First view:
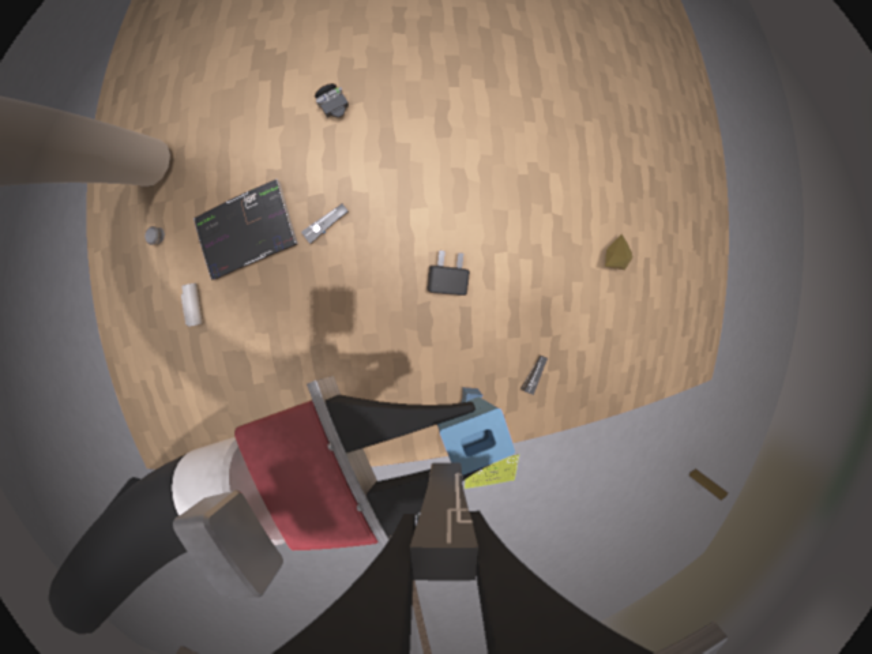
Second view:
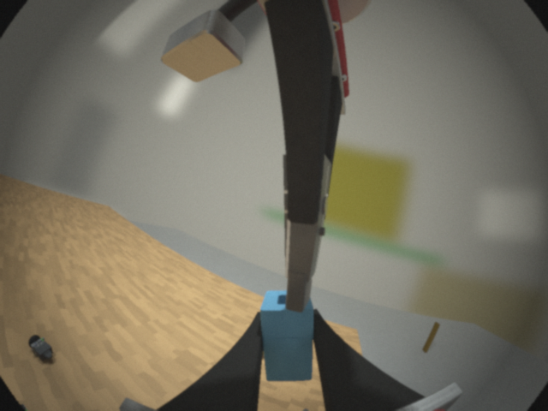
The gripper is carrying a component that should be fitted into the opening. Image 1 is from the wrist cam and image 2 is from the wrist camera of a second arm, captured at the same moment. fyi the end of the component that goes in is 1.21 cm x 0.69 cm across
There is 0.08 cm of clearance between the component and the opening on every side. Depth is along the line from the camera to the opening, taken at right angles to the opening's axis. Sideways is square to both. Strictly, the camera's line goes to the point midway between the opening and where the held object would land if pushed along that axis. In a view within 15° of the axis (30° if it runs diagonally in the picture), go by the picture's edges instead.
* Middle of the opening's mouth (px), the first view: (478, 443)
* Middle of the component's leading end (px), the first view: (446, 469)
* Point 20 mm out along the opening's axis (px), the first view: (489, 457)
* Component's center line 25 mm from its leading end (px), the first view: (445, 504)
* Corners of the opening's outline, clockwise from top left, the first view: (459, 439), (490, 427), (497, 446), (466, 458)
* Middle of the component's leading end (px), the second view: (297, 304)
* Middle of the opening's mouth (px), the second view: (287, 298)
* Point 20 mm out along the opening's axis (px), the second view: (285, 257)
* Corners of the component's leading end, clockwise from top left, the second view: (294, 296), (309, 299), (302, 313), (284, 309)
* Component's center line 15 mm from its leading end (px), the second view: (301, 268)
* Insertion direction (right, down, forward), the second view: [0.05, 0.99, -0.11]
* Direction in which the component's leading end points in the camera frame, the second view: [-0.06, 1.00, 0.05]
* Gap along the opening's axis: 3.5 mm
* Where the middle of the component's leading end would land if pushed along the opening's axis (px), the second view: (298, 312)
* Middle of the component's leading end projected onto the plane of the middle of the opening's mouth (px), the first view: (445, 466)
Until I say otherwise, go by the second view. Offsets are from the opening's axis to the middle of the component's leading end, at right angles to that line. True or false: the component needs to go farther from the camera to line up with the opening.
True
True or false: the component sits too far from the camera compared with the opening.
False
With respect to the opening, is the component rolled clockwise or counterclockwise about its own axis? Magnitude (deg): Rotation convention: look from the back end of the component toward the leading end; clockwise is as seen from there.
19 degrees clockwise
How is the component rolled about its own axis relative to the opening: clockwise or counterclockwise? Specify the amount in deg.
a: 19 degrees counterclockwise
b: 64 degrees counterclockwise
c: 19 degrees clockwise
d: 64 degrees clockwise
c
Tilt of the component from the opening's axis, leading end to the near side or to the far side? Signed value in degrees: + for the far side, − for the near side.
9
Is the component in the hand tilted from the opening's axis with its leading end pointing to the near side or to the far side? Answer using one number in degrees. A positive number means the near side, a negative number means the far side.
-9
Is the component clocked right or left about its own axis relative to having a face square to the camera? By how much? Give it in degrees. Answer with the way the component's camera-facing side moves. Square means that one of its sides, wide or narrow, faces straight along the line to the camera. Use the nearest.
14 degrees left
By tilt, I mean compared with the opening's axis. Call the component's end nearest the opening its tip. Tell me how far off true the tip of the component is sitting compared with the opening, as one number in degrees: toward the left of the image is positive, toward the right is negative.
7°
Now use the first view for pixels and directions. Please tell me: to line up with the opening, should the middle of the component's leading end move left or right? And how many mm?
16.7 mm right
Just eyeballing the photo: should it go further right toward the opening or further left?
It should go further right.
